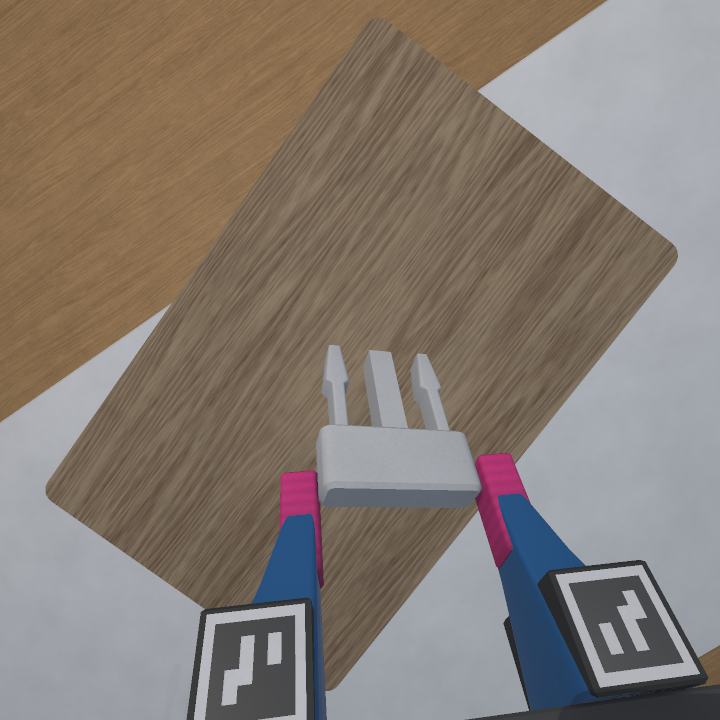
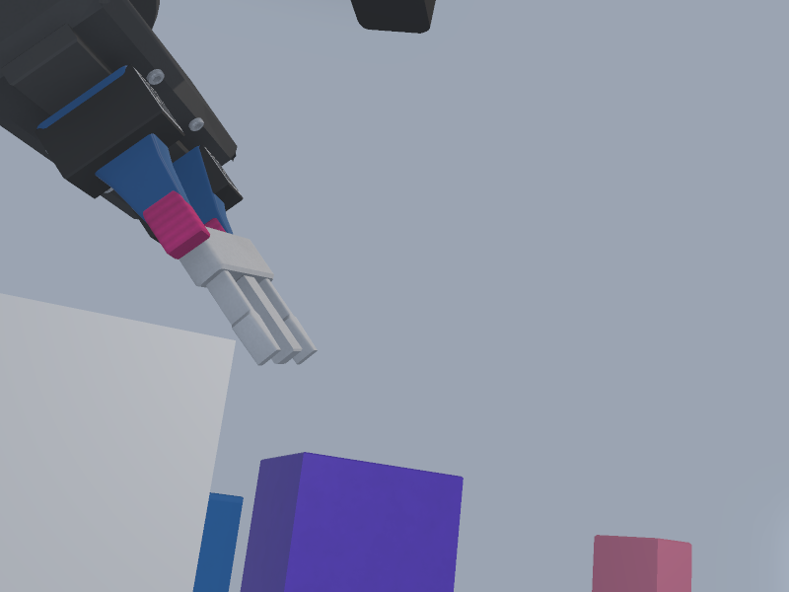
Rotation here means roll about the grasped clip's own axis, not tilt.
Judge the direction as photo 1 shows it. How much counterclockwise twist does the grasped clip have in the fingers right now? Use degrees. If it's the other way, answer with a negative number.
-13
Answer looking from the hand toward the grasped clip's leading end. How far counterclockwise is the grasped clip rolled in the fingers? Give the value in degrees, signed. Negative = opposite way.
-13
